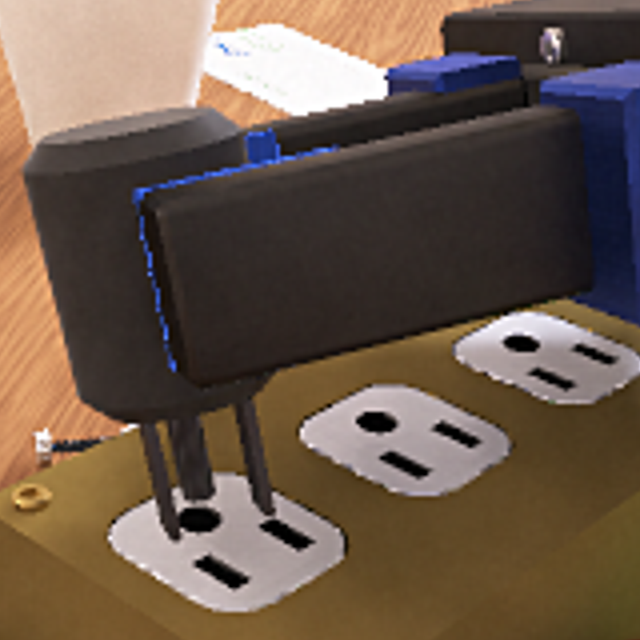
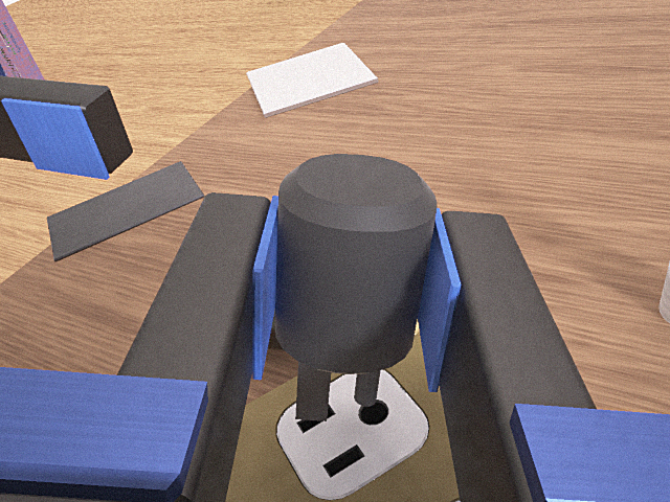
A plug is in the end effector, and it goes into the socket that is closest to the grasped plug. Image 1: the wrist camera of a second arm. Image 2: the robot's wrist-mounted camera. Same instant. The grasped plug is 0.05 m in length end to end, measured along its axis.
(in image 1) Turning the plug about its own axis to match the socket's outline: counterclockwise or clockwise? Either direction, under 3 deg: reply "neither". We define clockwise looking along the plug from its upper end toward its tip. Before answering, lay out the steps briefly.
Across its tip, its midline runs from (159, 524) to (259, 496)
Matched to the socket, that would run from (171, 530) to (246, 491)
So it's rolled about 29° clockwise
Answer: Counterclockwise

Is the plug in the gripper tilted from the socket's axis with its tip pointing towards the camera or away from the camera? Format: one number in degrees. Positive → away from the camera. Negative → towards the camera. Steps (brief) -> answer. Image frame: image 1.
If it were straight, the plug would be seen about 56° from end-on
It's seen about 70° from end-on
Its upper end leans 70 - 56 = 14° away from the camera, so its tip points towards the camera
Answer: -14

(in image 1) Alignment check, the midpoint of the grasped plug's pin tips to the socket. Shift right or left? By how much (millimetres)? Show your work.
Tip at (209, 510), socket at (228, 536)
Gap along the axis ≈ 6.0 mm
Pushed straight in, it lands at (209, 546)
Its miss has a component of 18.3 px left
Scale that way ≈ 7.25 px/mm
Offset = 18.3 / 7.25 = 2.5 mm
Answer: Right, 2.5 mm

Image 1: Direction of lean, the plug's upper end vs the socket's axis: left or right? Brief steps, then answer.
Tip at (209, 510)
50 mm back along its center line: (127, 128)
If it were straight, that would be at (211, 145)
The difference has a component of 87.7 px left
At about 8.61 px/mm, that's 87.7 / 8.61 = 10.2 mm
Its upper end leans asin(10.2 / 50) = 12° that way, so its tip points right
Answer: Left

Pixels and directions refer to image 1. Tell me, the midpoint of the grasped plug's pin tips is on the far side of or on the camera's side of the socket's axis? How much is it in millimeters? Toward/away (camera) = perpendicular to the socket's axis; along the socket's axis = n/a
Camera's side, 2.4 mm

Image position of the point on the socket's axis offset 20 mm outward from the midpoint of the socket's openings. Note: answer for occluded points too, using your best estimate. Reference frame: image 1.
(229, 411)

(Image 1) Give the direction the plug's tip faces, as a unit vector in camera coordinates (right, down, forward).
[0.17, 0.89, 0.42]

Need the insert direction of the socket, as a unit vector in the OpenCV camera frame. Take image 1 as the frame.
[-0.05, 0.79, 0.61]

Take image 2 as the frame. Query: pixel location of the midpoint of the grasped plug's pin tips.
(337, 397)

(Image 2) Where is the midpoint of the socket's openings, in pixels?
(350, 426)

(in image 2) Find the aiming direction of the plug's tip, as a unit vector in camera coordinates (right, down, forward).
[-0.07, 0.86, 0.51]

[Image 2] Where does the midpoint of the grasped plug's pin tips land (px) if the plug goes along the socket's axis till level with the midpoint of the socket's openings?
(342, 414)
